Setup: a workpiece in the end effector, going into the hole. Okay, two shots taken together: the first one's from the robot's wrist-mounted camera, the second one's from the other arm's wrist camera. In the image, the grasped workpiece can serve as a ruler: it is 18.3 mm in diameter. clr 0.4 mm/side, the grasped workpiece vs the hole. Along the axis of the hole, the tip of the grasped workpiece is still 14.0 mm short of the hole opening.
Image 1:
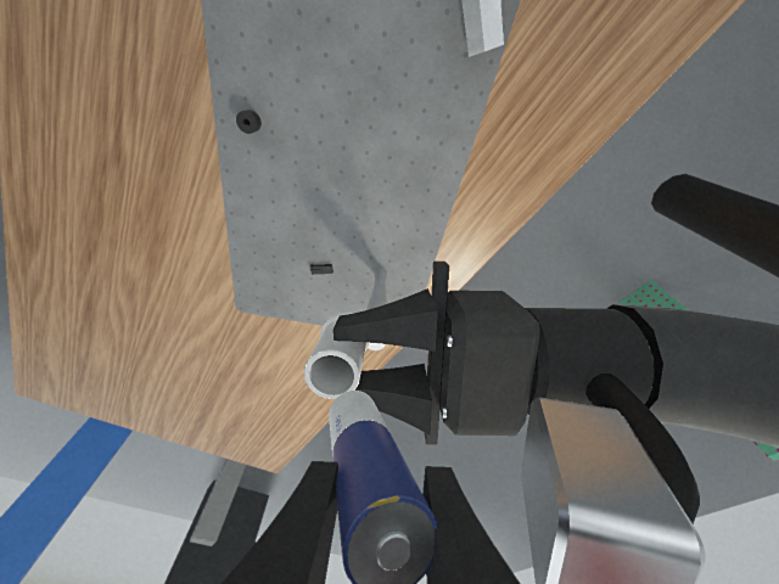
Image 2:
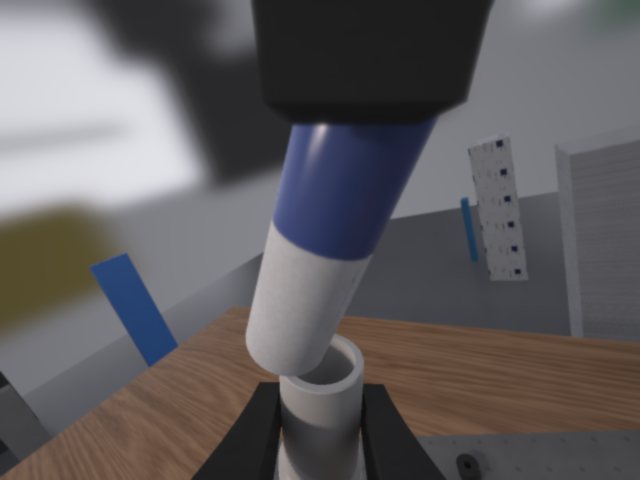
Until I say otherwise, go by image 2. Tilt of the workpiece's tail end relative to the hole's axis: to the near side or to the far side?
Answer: Near side
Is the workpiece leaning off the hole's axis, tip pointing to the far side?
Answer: Yes
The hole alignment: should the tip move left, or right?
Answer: Right
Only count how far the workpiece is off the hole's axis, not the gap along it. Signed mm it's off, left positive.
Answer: 8.7 mm
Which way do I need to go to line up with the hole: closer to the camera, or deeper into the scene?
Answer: Deeper into the scene.
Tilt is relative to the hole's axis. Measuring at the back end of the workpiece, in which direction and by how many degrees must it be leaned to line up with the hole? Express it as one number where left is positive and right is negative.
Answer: +15°
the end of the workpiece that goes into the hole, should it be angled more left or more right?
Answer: right
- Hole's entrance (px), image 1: (331, 375)
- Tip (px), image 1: (352, 413)
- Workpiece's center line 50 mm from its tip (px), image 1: (377, 495)
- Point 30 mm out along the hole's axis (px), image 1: (314, 424)
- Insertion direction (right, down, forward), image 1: [0.01, -0.28, 0.96]
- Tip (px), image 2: (286, 338)
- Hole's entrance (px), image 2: (321, 357)
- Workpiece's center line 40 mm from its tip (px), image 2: (346, 168)
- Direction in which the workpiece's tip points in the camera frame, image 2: [-0.29, 0.83, 0.48]
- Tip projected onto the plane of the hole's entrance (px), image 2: (288, 388)
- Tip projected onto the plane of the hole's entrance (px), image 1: (357, 392)
